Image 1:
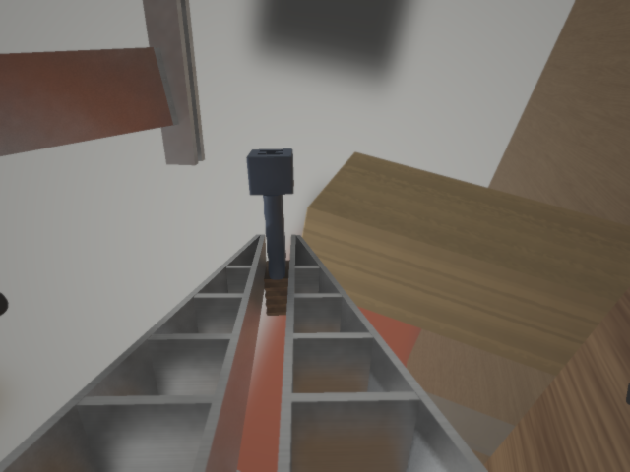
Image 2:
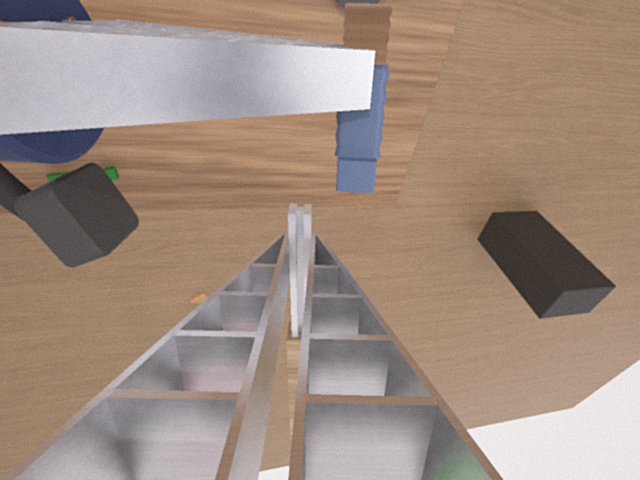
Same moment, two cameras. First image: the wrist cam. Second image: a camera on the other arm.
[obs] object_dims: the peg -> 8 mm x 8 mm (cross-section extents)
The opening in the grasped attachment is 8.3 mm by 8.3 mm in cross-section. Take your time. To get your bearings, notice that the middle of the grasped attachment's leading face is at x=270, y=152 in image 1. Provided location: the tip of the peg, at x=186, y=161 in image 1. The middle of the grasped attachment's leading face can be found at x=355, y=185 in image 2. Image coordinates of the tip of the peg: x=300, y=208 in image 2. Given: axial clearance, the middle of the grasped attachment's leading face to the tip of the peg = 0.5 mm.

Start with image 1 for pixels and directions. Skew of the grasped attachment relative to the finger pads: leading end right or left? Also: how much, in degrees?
2.2° left
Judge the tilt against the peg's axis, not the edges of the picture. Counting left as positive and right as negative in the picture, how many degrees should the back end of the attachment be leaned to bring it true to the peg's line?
2.1°
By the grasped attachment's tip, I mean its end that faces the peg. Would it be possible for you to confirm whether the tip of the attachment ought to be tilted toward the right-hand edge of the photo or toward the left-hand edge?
It ought to be tilted toward the right-hand edge.
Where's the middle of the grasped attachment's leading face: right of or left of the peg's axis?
right
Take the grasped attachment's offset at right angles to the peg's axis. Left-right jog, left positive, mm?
25.6 mm
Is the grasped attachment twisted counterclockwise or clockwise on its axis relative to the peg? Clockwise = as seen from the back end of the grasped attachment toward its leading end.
clockwise
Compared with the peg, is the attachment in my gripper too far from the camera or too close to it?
It's too far from the camera.
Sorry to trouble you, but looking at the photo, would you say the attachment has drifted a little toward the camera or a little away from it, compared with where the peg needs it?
away
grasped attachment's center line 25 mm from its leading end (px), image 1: x=275, y=221
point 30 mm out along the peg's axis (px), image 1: x=197, y=255
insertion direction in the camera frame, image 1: [0.02, -0.91, -0.40]
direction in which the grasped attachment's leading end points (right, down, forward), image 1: [-0.01, -0.92, -0.40]
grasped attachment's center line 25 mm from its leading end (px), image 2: x=359, y=122
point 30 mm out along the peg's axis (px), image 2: x=299, y=123
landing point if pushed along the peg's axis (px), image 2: x=355, y=186
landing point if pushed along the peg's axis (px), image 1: x=270, y=151
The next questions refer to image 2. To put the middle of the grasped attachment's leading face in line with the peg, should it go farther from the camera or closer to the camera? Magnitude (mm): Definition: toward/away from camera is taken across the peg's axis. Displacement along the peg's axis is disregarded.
21.0 mm closer
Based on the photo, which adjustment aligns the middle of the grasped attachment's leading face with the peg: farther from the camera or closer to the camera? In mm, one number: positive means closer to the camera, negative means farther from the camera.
21.0
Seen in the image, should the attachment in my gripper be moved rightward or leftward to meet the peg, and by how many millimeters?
Leftward, 20.6 mm
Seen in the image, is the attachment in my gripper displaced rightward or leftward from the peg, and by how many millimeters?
Rightward, 20.6 mm
